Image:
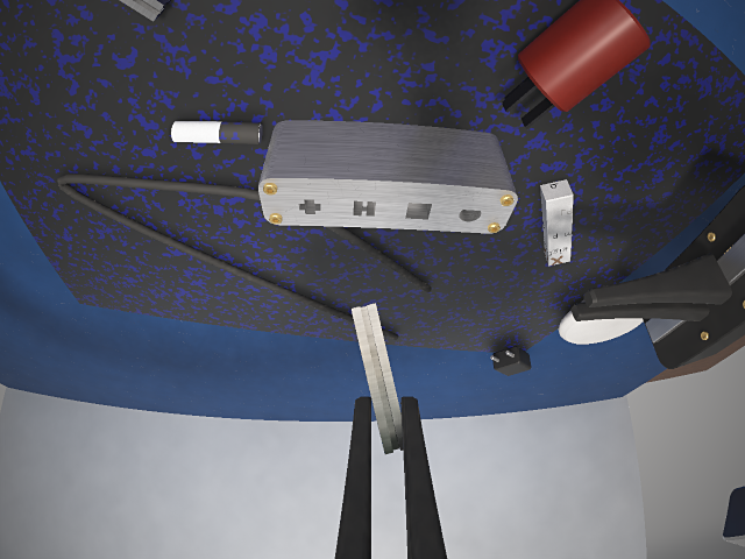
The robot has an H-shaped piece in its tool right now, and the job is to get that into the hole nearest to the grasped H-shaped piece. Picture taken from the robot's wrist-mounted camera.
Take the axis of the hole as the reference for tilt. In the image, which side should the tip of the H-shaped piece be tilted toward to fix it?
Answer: Right

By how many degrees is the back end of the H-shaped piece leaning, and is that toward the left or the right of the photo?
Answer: 13°, toward the right.

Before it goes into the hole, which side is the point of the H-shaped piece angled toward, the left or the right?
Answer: It's angled toward the left.

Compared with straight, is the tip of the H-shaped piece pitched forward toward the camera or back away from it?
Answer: The tip is pitched forward toward the camera.

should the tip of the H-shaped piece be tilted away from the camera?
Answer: yes
